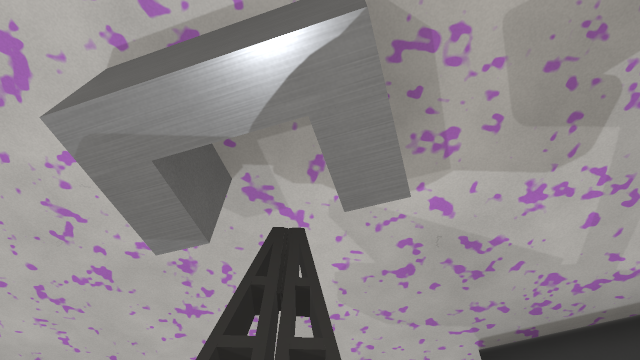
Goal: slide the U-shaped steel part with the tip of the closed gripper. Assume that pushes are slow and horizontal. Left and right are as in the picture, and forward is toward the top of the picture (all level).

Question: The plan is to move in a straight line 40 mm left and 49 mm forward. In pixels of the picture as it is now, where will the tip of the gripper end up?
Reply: (123, 98)

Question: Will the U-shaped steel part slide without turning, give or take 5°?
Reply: No.
